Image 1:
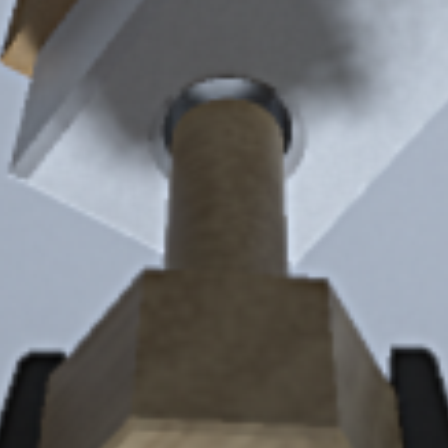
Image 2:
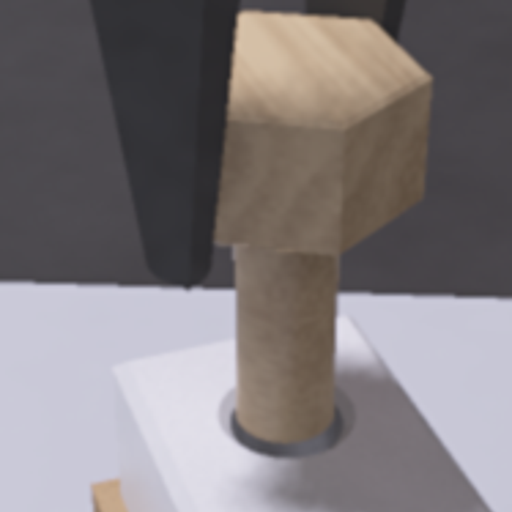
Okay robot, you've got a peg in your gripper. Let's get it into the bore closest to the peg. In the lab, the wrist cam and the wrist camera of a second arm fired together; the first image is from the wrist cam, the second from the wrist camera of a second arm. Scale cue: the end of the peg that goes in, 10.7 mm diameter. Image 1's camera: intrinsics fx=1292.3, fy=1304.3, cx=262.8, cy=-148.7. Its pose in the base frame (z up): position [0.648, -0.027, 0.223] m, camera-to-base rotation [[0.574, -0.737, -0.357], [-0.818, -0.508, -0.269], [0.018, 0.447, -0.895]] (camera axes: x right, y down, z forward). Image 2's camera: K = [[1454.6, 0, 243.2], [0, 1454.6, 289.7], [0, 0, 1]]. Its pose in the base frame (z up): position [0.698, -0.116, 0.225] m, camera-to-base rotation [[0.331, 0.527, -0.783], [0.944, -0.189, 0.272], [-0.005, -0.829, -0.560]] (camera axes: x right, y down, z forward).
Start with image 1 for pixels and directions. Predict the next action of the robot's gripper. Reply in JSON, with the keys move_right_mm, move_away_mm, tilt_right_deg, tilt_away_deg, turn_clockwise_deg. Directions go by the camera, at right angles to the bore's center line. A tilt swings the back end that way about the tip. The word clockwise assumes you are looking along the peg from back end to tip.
{"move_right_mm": 0.0, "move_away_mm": -0.2, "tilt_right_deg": 0, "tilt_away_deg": 0, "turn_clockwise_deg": 0}
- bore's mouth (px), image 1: (227,140)
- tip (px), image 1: (227,143)
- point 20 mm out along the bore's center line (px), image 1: (225,299)
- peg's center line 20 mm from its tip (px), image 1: (225,303)
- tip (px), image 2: (284,411)
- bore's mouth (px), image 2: (286,413)
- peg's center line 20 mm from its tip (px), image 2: (287,257)
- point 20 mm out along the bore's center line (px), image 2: (288,259)
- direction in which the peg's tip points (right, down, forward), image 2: [0.00, 0.83, 0.56]
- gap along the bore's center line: 0.2 mm
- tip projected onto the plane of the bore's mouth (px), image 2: (284,412)
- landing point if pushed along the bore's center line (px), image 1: (227,142)
